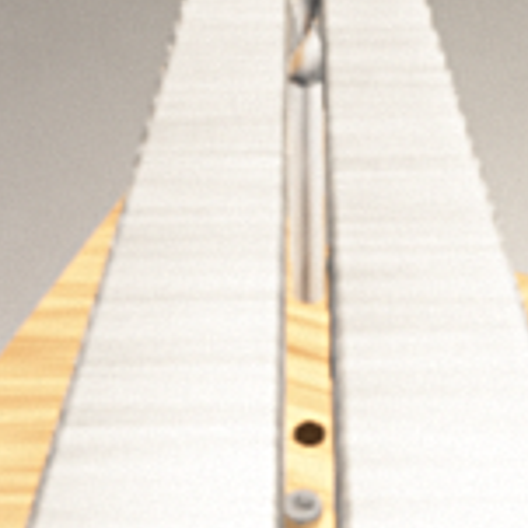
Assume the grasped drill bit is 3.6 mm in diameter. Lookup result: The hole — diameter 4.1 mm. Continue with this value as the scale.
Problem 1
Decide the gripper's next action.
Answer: It's lined up and straight, so guide it straight in.
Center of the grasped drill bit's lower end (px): (308, 295)
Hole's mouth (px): (309, 433)
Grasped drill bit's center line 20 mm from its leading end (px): (306, 136)
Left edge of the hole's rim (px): (291, 433)
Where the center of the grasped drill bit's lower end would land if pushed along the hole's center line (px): (309, 432)
